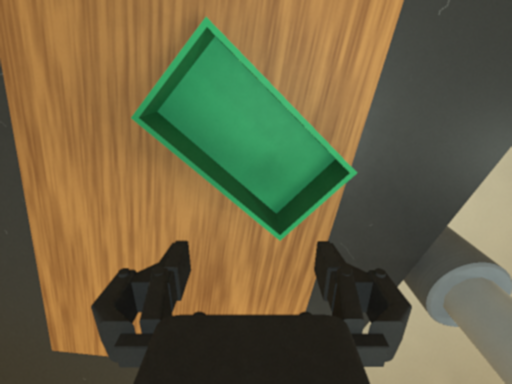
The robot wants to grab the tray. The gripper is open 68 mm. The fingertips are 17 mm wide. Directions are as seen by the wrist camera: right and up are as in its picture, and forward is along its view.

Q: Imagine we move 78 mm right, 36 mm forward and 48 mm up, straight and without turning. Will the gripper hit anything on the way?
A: No.

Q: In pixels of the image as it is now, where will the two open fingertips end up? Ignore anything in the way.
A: (318, 172) and (418, 173)

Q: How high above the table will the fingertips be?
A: 68 mm
